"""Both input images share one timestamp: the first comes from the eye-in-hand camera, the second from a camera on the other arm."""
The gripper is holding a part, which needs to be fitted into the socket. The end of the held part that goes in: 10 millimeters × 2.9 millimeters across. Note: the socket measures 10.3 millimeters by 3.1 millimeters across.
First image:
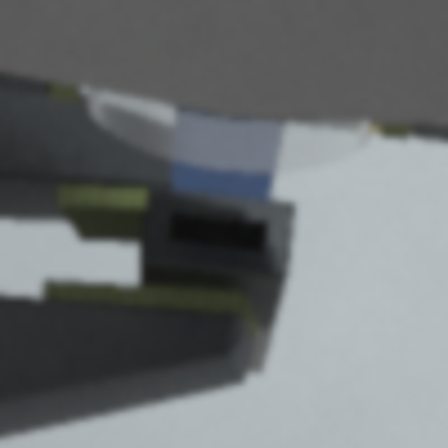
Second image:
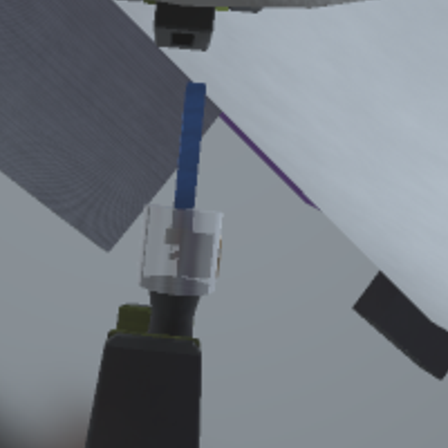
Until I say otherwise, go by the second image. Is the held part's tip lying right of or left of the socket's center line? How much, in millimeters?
3 mm right

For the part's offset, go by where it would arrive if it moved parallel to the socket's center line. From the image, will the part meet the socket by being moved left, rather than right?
Yes

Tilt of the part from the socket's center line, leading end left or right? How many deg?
0°

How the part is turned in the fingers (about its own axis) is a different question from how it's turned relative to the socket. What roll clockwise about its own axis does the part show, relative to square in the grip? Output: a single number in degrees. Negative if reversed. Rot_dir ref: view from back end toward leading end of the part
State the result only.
0
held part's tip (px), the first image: [222, 183]
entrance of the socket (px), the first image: [217, 230]
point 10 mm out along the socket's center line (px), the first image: [221, 197]
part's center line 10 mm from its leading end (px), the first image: [226, 146]
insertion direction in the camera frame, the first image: [-0.02, 0.36, 0.93]
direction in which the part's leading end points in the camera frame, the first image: [-0.02, 0.36, 0.93]
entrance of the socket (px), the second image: [182, 40]
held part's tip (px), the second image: [195, 86]
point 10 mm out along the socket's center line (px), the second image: [175, 104]
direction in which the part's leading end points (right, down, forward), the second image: [0.10, -0.97, 0.21]
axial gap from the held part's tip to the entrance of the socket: 7 mm
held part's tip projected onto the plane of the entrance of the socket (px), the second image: [199, 41]
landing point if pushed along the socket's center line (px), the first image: [219, 206]
